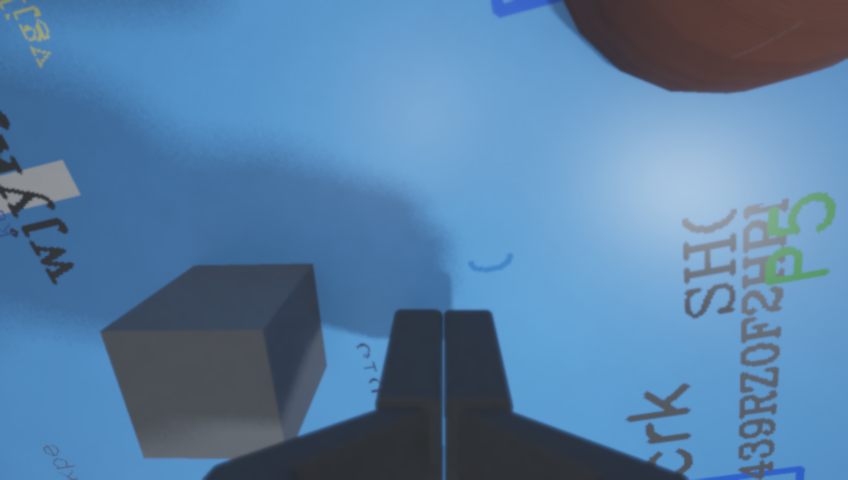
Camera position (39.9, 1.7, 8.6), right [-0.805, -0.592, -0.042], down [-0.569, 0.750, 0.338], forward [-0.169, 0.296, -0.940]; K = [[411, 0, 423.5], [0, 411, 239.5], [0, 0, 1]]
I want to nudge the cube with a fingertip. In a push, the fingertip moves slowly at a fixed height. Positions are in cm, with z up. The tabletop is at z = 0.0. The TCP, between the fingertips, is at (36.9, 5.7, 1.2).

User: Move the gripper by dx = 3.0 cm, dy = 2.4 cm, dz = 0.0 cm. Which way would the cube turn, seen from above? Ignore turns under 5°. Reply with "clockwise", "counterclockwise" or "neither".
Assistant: neither

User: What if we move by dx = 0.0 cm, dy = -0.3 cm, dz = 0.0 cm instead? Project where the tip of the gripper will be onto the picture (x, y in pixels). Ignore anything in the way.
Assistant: (450, 336)

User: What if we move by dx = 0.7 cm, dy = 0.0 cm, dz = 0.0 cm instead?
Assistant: (418, 328)
